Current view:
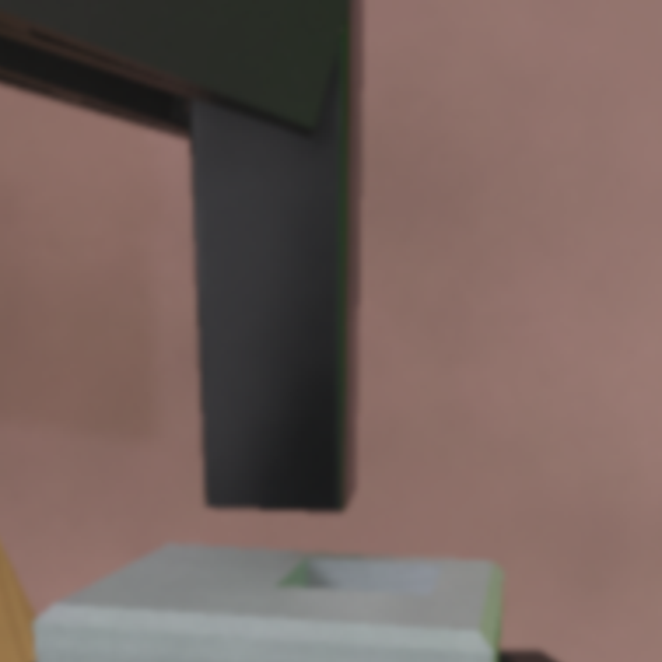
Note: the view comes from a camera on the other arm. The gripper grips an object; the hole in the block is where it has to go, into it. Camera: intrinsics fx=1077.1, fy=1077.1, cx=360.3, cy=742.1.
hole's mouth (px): [363, 575]
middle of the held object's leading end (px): [284, 497]
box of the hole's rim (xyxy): [274, 558, 443, 595]
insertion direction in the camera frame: [-0.03, 0.94, 0.35]
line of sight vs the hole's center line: 78.6 degrees
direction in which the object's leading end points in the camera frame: [-0.02, 0.91, 0.40]
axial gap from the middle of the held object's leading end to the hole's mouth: 7 mm
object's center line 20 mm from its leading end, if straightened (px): [284, 302]
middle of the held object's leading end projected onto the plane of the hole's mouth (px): [283, 563]
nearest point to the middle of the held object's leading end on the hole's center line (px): [365, 506]
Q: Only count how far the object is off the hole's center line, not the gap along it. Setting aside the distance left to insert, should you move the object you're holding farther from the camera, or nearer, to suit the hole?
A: Nearer
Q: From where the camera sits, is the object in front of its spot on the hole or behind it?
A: behind
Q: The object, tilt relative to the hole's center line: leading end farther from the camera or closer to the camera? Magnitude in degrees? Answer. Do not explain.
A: 3.5 degrees farther
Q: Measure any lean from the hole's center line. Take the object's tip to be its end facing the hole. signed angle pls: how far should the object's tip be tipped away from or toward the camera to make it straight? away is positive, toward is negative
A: -3.5°
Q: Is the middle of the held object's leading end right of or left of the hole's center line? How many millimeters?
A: 9 mm left
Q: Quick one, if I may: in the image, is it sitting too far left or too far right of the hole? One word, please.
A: left
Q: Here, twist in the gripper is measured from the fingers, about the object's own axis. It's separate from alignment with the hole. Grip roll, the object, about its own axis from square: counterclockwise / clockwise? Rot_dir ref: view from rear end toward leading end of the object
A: clockwise
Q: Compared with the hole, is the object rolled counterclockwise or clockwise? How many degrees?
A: 3.6 degrees counterclockwise
